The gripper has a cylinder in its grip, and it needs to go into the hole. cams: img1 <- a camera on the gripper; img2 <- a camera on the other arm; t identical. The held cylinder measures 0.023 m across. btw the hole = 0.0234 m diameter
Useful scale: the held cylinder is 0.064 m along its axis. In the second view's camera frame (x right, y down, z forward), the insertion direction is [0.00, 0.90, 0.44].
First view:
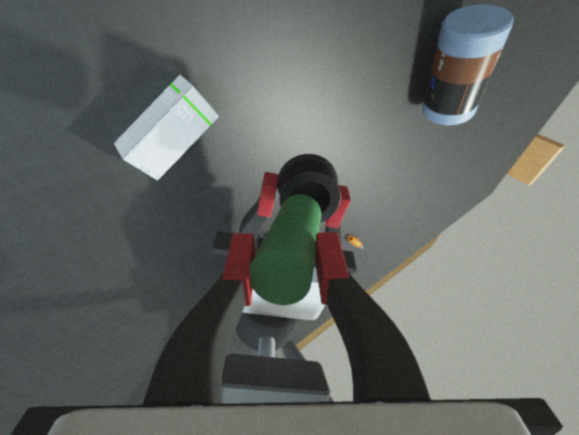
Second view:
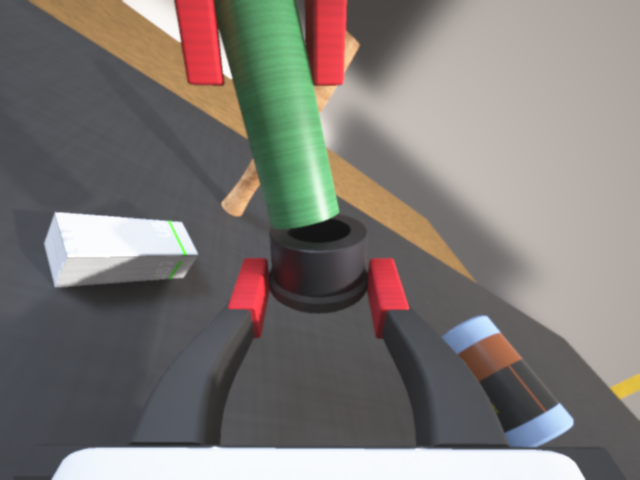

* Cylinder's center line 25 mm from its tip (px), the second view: [286, 141]
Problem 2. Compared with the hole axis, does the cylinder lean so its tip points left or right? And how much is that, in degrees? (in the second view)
12.2° right
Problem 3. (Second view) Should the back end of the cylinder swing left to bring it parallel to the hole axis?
No
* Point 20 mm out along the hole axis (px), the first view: [313, 220]
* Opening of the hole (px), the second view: [318, 228]
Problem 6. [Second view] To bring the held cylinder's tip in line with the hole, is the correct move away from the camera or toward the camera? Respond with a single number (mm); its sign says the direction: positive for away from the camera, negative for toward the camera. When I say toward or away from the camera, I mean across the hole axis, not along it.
6.1
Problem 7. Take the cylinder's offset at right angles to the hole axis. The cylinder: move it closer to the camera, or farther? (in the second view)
Farther
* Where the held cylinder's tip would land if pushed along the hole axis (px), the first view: [300, 207]
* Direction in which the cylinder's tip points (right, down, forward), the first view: [0.16, -0.38, 0.91]
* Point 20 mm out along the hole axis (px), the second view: [318, 173]
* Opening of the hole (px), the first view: [310, 200]
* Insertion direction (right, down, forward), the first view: [-0.01, -0.57, 0.82]
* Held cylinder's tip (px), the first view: [300, 214]
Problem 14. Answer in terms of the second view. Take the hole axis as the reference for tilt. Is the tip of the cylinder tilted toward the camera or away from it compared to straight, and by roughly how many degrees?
Toward the camera, 10.3°
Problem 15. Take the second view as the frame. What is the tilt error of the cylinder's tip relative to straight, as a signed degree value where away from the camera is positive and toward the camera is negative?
-10.3°
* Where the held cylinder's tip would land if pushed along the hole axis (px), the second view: [305, 235]
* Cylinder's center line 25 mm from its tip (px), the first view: [294, 232]
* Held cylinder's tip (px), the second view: [304, 218]
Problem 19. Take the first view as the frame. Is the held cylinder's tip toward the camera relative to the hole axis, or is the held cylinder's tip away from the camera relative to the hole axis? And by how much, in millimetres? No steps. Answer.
4.2 mm away
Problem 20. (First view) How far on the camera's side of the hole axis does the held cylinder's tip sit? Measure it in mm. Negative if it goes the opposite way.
-4.2
